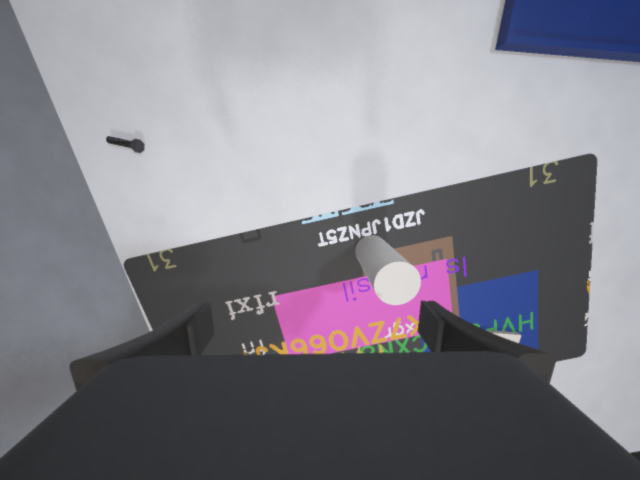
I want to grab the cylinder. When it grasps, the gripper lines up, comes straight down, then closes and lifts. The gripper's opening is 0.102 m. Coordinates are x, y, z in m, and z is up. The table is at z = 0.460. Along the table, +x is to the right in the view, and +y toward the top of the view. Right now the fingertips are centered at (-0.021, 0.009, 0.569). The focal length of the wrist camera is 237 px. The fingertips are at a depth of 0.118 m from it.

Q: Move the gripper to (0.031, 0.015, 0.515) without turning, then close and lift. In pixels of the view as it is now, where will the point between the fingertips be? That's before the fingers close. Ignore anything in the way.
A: (389, 266)

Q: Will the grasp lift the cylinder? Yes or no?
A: Yes

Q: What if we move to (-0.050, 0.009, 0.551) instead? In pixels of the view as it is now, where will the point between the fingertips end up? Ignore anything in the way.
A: (265, 299)

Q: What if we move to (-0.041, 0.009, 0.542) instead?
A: (282, 292)
